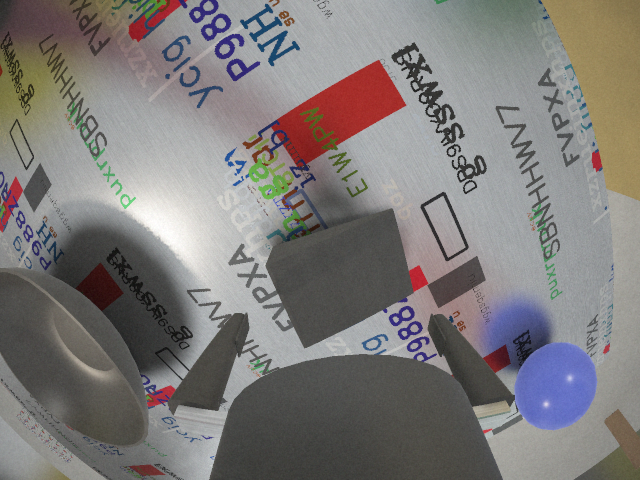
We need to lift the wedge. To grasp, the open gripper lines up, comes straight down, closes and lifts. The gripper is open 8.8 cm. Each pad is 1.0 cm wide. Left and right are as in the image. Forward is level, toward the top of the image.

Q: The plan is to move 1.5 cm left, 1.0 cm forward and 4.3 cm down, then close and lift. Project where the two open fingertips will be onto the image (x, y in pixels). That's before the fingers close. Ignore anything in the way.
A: [237, 264] and [385, 267]

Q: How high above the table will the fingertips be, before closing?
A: 0.1 cm

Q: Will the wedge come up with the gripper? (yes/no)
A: no

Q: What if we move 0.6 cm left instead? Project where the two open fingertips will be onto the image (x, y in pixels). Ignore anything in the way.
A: [235, 320] and [416, 322]

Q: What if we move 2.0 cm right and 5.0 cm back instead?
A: [293, 391] and [442, 386]

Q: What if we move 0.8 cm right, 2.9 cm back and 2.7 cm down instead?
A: [276, 334] and [421, 333]

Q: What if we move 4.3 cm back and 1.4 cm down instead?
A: [262, 364] and [409, 364]

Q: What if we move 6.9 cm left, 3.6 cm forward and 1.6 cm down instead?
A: [129, 238] and [287, 241]

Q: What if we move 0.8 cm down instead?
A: [251, 311] and [424, 312]

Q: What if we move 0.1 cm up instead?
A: [248, 322] and [429, 323]
